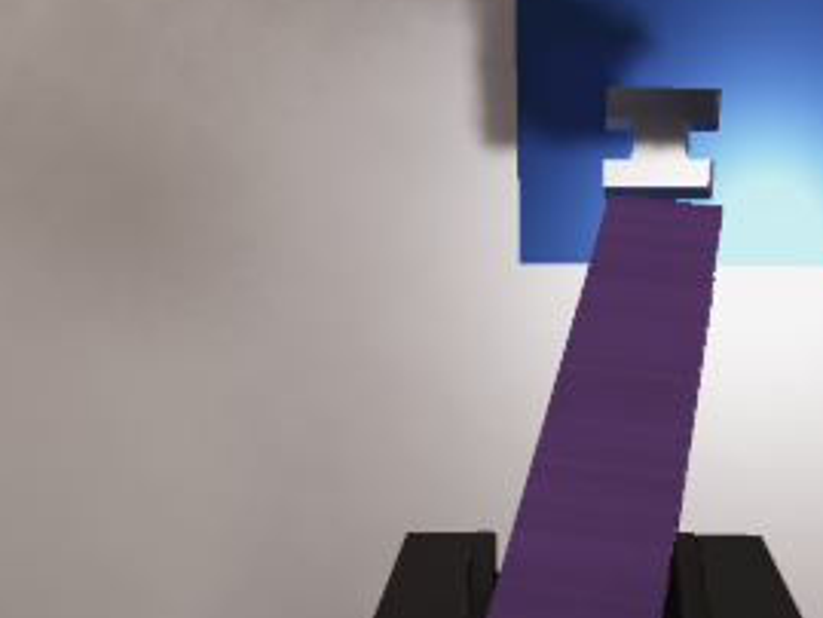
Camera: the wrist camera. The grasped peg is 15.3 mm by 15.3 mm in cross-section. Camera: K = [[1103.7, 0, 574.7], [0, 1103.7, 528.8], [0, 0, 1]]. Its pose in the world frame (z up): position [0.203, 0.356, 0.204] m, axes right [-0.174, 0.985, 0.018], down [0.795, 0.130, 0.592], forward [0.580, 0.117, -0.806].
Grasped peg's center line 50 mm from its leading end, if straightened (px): (703, 439)
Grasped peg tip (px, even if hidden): (662, 247)
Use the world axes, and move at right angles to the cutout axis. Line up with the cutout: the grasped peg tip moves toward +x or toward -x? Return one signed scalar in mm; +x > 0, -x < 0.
-4.9
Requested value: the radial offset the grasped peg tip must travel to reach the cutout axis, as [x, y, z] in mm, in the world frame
[-4.9, 1.1, 0.0]
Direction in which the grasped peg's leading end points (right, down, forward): [0.17, -0.72, 0.67]
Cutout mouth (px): (661, 145)
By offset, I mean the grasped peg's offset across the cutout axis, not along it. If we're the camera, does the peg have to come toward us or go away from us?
toward us
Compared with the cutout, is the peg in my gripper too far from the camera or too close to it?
It's too far from the camera.
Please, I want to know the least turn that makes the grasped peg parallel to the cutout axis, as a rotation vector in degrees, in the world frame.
[-9, -13, 0]
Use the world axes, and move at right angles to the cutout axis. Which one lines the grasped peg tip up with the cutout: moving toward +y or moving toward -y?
+y
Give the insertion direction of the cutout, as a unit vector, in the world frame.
[0.00, 0.00, -1.00]
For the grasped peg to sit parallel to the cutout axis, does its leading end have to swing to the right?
No
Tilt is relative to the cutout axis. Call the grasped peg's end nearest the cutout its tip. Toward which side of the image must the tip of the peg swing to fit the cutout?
Left
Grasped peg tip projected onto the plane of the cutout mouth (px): (647, 175)
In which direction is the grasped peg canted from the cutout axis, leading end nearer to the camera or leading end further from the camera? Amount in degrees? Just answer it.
Nearer, 8°
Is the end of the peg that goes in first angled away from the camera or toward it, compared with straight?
toward
